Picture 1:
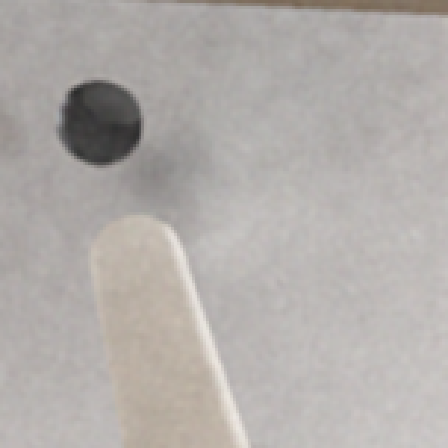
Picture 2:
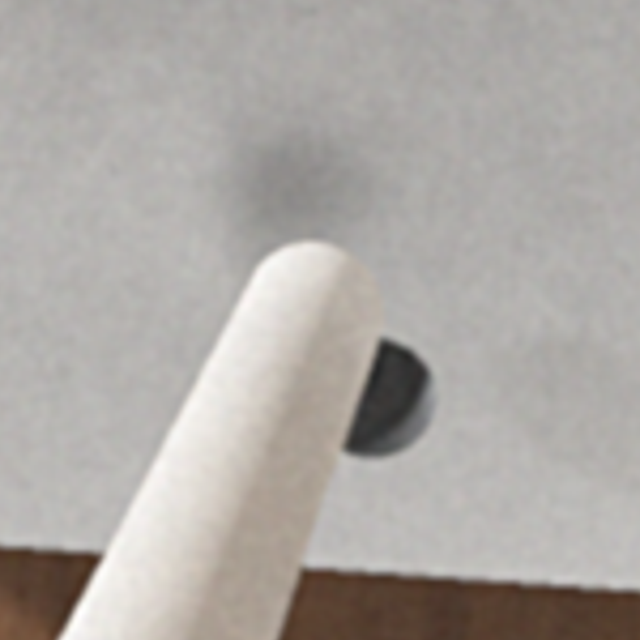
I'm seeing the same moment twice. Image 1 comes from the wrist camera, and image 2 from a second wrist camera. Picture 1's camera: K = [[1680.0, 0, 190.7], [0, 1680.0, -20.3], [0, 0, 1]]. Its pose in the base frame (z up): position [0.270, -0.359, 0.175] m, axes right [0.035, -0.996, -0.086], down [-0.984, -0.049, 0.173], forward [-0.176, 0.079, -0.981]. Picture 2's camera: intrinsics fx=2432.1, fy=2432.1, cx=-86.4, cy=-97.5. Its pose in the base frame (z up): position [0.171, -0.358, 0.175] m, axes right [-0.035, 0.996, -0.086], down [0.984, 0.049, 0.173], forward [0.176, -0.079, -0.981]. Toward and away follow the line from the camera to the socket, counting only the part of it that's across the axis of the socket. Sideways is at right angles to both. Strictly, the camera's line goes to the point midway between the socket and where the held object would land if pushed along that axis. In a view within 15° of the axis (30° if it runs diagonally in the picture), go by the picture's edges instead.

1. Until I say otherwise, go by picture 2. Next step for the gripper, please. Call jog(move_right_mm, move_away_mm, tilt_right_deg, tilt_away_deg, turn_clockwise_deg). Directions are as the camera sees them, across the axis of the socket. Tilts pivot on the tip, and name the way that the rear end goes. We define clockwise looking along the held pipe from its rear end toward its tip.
jog(2.0, 10.4, 11, 4, 0)

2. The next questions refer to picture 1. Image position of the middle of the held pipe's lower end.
(135, 258)

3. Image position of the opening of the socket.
(99, 123)

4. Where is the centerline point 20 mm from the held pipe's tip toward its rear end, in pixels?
(159, 349)

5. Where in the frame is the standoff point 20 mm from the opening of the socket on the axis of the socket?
(65, 185)

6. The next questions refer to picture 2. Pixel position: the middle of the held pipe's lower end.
(315, 308)

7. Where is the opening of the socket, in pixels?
(371, 398)

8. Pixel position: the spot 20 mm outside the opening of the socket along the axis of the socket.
(406, 530)

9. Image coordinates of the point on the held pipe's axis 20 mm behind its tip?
(264, 428)

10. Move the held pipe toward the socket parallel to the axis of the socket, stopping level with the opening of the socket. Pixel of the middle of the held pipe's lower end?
(303, 254)

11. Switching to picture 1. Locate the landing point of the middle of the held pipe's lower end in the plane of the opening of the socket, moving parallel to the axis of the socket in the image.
(148, 222)
